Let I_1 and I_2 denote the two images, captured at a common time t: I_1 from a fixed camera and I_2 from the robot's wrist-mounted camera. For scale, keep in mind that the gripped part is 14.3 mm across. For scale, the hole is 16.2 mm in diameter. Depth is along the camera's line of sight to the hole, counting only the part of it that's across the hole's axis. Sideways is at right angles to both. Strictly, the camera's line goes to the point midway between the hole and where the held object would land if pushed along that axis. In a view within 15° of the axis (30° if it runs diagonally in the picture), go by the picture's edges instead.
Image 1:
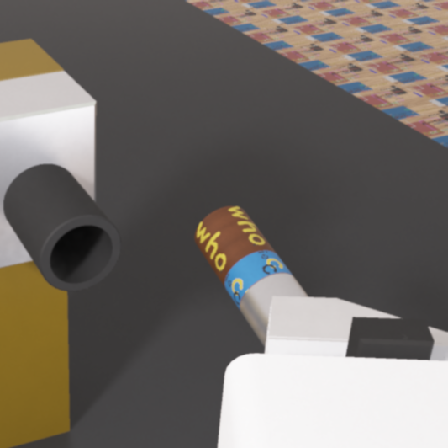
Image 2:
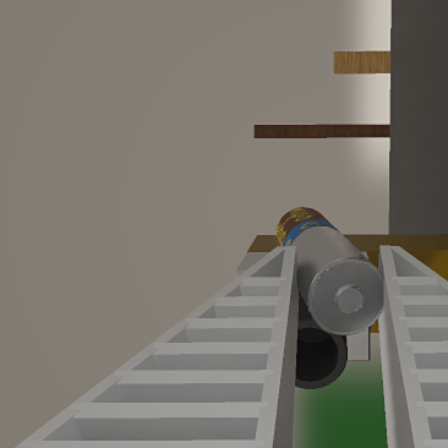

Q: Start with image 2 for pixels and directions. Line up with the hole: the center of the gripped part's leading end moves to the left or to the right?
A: right
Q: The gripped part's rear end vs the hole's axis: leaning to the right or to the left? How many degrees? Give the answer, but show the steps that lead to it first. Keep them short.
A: Leading end at [302, 233]
50 mm back along its center line: [348, 297]
If it were straight, that would be at [287, 296]
The difference has a component of 60.9 px to the right
At about 5.79 px/mm, that's 60.9 / 5.79 = 10.5 mm
Its rear end leans asin(10.5 / 50) = 12° that way, so its leading end points to the left
Answer: right, 12°
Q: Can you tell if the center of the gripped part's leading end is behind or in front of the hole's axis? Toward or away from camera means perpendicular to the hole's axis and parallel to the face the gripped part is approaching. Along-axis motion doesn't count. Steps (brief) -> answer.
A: Image 2: leading end at [302, 233], hole at [309, 354]
Image 1: leading end at [220, 227], hole at [81, 254]
Let g be the gap along the axis, d the offset away from image 2's camera, and s the offset to the right in image 2
s ≈ -6.4 mm
In image 2 it looks -30.6 mm out along the axis: 0.43 g + 0.9 d + 0.04 s = -30.6
In image 1 it looks 14.9 mm out along the axis: 0.62 g - 0.48 d + 0.62 s = 14.9
Solving: g = 3.2 mm, d = -35.2 mm
Answer: in front
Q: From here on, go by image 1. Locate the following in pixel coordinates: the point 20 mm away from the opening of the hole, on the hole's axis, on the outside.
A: [114, 300]
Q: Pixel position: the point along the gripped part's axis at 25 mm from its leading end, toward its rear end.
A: [270, 298]
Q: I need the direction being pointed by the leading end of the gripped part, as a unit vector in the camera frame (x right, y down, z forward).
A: [-0.32, -0.65, 0.69]
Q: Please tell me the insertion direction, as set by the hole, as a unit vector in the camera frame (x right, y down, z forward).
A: [-0.34, -0.48, 0.81]
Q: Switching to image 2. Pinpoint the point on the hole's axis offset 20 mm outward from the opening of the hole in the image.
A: [306, 390]
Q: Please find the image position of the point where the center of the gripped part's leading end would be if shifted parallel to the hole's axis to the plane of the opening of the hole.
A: [303, 230]
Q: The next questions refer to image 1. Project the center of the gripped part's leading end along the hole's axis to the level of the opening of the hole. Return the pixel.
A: [213, 221]
